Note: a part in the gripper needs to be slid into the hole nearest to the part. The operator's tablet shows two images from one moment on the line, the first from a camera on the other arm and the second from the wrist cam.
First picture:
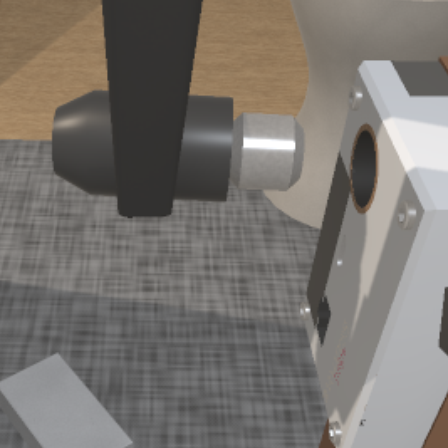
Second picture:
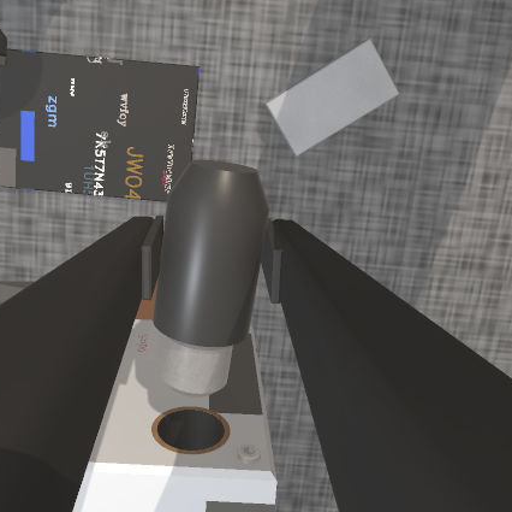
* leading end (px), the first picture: [299, 154]
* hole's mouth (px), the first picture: [363, 169]
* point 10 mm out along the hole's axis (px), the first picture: [314, 169]
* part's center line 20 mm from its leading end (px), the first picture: [198, 148]
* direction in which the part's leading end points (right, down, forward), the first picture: [1.00, 0.05, -0.01]
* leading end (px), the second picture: [192, 383]
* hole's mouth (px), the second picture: [190, 428]
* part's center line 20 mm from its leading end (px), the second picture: [204, 297]
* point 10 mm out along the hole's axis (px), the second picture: [192, 389]
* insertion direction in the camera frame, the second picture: [-0.04, 0.97, 0.24]
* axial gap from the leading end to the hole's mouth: 13.5 mm
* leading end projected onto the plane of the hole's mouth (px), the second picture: [189, 438]
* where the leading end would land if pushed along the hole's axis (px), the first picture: [367, 154]
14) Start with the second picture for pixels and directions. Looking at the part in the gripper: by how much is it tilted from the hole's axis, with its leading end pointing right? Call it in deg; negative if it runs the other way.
-6
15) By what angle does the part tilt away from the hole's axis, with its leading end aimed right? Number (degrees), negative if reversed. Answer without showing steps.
-6
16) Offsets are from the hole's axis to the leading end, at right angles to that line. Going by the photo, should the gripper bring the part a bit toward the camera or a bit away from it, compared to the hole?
A bit away from the camera, 3.5 mm.
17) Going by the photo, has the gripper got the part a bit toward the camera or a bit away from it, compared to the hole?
A bit toward the camera, 3.5 mm.
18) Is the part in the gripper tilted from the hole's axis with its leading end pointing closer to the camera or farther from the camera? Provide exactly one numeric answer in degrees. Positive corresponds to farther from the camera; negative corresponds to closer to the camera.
0
